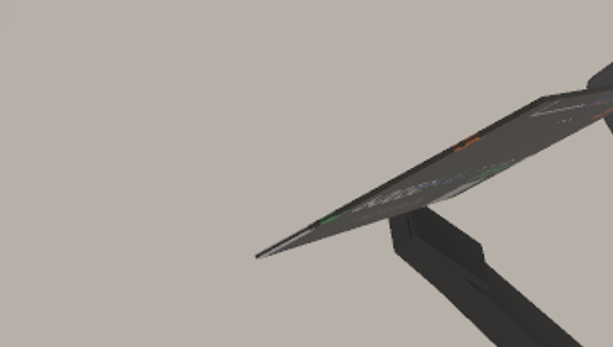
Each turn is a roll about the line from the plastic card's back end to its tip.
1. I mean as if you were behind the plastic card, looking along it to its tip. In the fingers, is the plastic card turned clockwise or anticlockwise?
anticlockwise
